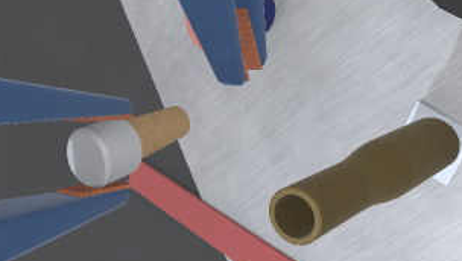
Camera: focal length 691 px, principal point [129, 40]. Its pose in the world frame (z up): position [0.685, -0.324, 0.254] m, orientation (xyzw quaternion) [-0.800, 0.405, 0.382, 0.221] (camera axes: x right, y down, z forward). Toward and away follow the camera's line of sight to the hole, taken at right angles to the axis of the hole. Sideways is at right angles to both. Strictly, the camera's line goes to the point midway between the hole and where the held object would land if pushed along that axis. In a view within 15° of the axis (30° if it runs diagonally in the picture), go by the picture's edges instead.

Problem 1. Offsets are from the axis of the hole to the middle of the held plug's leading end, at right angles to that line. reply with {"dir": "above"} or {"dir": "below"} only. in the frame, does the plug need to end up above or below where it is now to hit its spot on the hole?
{"dir": "below"}
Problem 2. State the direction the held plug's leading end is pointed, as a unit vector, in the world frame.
[0.09, 0.25, -0.96]
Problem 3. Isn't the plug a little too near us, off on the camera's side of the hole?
No
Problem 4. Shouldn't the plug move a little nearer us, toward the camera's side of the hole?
Yes
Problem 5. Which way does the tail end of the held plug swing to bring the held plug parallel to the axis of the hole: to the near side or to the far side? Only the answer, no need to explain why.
Near side
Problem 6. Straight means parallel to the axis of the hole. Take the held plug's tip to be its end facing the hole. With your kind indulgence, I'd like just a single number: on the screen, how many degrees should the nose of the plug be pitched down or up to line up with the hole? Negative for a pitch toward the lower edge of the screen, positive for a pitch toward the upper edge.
-5°
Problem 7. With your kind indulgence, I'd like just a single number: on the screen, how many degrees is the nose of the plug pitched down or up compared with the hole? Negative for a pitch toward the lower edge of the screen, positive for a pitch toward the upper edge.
+5°
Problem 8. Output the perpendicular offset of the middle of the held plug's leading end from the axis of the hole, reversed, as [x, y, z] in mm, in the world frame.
[0.9, -39.8, -9.1]
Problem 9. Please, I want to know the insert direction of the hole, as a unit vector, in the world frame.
[-0.03, 0.22, -0.97]
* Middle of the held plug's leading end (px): [177, 121]
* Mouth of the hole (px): [294, 216]
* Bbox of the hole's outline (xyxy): [274, 194, 314, 238]
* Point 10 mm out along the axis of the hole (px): [274, 226]
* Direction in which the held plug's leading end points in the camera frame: [0.67, -0.17, 0.72]
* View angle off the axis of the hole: 32°
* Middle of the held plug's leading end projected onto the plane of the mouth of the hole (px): [184, 119]
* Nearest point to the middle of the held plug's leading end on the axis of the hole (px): [288, 219]
